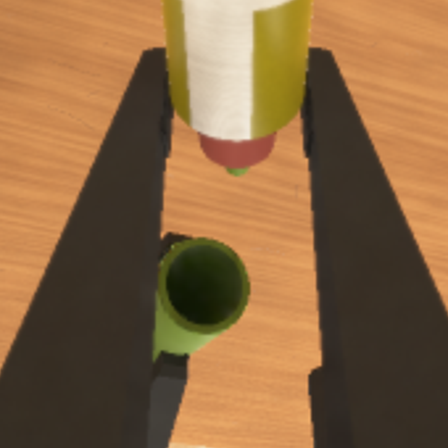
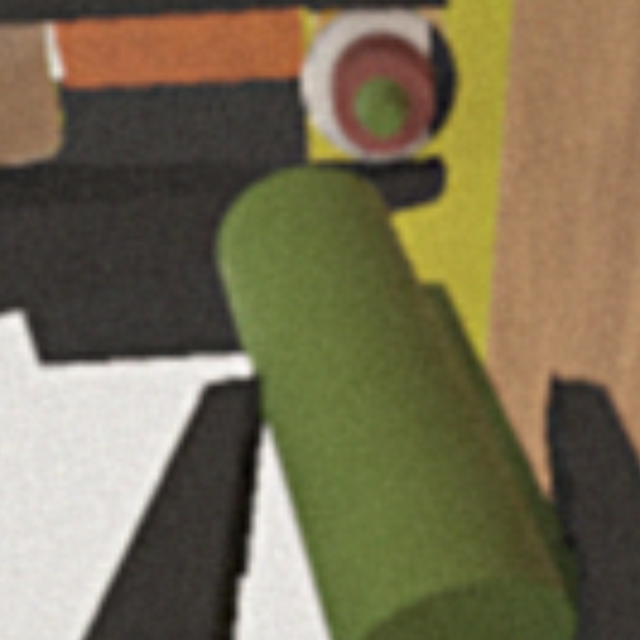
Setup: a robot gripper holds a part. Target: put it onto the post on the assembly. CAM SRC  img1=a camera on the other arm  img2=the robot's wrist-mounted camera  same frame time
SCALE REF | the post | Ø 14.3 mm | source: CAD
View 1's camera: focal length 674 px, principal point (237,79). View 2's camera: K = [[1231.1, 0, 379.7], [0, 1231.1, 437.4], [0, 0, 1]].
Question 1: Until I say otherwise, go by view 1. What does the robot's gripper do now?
Swing the part's back end 16 deg right and 15 deg towards the camera, pivoting on its leading end. Shift the part 6.7 mm right and 8.5 mm away from the camera. Then slide it straight on.
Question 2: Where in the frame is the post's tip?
(237,166)
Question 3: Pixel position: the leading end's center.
(205,284)
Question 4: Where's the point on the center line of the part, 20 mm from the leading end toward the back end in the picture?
(181,306)
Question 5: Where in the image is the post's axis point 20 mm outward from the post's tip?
(237,229)
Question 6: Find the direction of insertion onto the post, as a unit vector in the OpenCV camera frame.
[0.00, -0.72, -0.69]
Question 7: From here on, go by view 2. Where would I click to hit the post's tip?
(383,120)
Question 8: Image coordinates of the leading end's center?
(304,240)
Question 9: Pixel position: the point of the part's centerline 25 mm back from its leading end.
(363,399)
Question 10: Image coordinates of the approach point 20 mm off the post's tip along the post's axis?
(386,166)
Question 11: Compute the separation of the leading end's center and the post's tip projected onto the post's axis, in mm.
25.3
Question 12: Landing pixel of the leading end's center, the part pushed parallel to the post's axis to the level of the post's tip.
(313,172)
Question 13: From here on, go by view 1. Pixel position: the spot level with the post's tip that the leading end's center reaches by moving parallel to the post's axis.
(200,207)
